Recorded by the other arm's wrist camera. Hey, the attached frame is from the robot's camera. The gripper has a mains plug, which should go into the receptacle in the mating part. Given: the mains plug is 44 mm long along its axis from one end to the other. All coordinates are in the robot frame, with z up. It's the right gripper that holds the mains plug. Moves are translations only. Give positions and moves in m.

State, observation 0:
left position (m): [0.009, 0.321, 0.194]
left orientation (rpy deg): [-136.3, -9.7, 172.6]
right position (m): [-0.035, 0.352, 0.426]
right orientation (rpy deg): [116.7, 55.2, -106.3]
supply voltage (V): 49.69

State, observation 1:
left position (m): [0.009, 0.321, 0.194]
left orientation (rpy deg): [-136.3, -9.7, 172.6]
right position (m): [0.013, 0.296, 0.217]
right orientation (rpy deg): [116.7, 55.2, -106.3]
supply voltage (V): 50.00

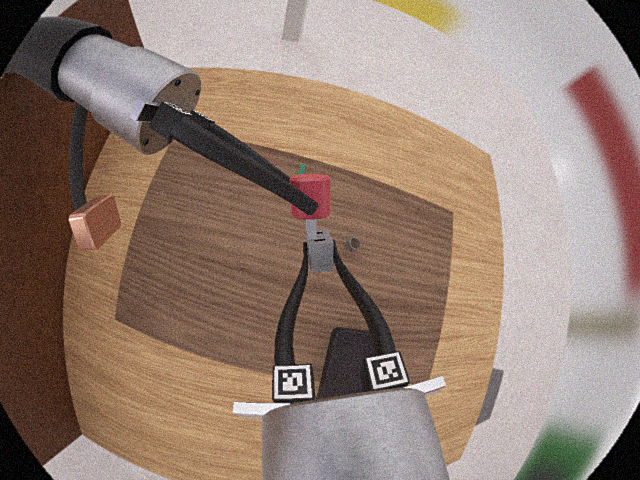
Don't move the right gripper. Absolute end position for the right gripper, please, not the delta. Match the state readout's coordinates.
[0.013, 0.296, 0.217]
